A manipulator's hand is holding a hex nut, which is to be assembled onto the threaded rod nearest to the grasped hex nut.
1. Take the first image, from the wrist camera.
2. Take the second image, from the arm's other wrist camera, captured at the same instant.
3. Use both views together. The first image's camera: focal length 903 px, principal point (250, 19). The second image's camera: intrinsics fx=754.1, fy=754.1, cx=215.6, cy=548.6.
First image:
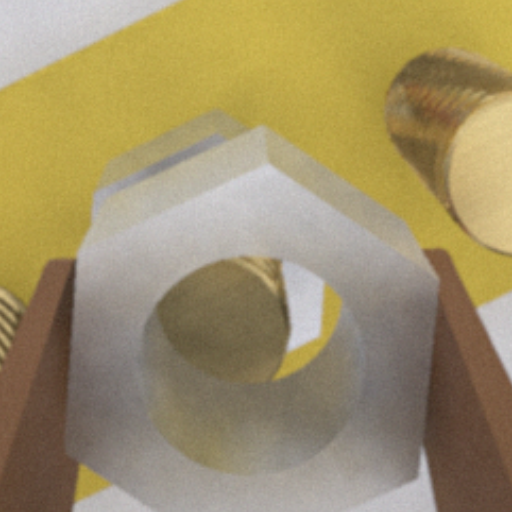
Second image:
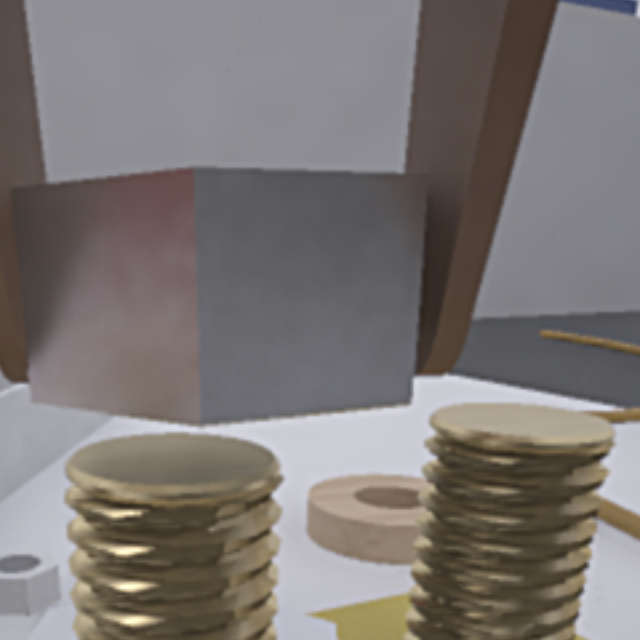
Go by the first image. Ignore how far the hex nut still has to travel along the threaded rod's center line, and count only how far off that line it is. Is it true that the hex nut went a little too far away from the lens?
No

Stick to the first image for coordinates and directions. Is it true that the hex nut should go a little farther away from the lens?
Yes

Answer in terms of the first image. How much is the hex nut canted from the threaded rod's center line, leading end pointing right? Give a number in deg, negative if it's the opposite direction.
+1

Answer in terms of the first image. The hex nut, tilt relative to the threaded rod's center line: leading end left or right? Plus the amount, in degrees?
1 degree right

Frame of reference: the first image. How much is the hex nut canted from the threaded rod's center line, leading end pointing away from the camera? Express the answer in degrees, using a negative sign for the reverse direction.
+1

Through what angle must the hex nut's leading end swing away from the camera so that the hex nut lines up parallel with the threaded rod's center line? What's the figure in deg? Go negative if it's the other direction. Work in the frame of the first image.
-1
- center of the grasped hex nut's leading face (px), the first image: (248, 292)
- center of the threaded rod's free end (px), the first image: (206, 334)
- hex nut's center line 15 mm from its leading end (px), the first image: (250, 344)
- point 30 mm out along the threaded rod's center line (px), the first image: (202, 465)
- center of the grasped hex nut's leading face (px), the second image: (227, 388)
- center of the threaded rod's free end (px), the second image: (173, 455)
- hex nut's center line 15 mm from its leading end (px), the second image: (225, 247)
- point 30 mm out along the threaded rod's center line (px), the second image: (167, 138)
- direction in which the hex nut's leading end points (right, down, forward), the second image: [0.02, 0.94, 0.35]
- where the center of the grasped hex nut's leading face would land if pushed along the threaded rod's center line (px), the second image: (227, 438)
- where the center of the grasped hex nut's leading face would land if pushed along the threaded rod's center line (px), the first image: (247, 275)

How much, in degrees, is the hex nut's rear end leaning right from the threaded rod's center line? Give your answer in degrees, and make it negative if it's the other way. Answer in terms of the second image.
-1

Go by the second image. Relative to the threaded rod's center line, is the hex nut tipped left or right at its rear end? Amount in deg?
1 degree left

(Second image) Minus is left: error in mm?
6 mm

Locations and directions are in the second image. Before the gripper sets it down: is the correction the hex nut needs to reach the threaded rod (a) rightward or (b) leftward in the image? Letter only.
b
